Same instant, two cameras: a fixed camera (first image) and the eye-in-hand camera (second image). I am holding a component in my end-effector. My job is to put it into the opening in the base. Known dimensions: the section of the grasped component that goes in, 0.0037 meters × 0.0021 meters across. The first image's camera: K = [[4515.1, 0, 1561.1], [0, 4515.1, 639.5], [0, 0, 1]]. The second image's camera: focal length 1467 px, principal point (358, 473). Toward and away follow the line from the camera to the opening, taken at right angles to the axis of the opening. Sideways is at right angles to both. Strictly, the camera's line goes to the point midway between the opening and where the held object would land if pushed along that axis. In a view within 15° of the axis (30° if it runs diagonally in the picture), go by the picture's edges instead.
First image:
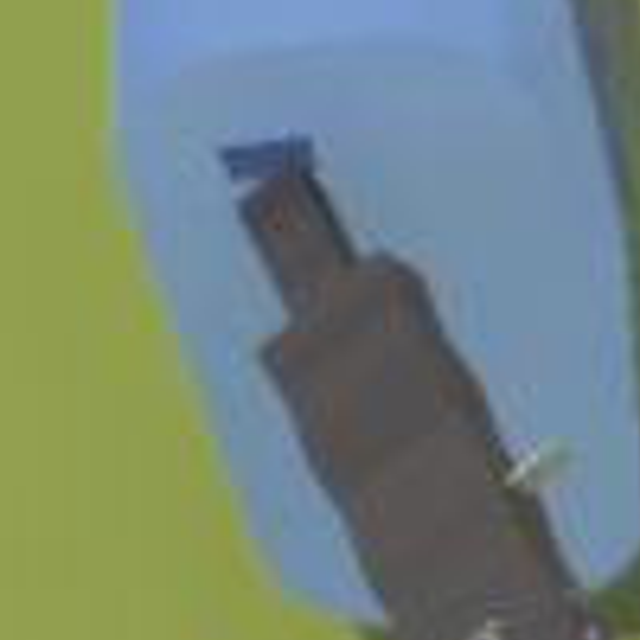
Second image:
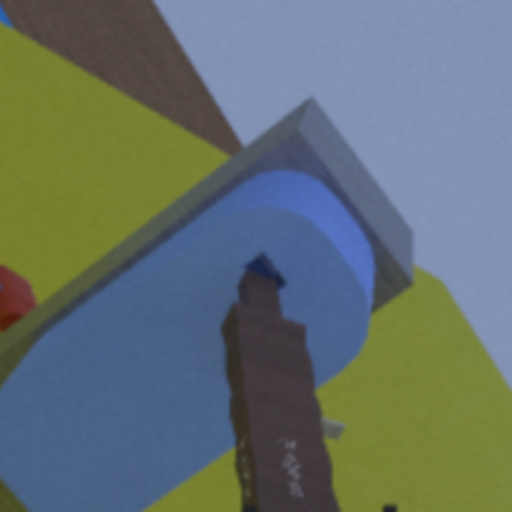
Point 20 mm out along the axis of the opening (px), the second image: (246, 328)
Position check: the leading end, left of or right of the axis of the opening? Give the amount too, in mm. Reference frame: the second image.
Left, 0.6 mm
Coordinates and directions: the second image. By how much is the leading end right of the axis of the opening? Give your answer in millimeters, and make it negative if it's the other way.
-0.6
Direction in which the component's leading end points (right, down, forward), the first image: [-0.49, -0.74, 0.46]
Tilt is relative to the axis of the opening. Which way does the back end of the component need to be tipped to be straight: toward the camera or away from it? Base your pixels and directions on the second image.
The back end needs to be tipped toward the camera.
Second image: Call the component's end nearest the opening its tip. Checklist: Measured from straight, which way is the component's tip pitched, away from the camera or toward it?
The tip is pitched 12° toward the camera.
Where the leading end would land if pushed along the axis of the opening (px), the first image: (274, 177)
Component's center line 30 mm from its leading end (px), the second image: (281, 452)
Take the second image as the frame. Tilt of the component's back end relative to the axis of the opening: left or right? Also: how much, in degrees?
Right, 15°
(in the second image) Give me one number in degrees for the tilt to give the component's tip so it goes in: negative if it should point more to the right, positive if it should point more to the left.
-15°
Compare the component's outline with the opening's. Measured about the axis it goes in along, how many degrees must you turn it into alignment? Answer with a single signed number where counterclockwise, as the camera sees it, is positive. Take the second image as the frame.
-28 degrees
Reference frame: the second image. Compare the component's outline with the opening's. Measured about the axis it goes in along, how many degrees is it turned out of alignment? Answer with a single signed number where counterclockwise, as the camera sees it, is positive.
+28 degrees
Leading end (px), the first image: (274, 189)
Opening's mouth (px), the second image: (265, 275)
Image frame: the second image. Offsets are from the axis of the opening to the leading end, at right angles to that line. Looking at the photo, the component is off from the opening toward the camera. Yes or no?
No
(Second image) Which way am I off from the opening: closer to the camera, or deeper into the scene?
Deeper into the scene.
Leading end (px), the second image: (256, 283)
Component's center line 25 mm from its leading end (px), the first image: (462, 558)
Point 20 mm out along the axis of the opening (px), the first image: (277, 480)
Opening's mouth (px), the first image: (270, 162)
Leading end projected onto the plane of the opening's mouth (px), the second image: (257, 281)
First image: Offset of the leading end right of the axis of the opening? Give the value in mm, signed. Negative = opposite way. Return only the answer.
0.2
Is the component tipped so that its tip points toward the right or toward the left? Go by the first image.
Its tip points toward the left.
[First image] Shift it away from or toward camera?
Toward
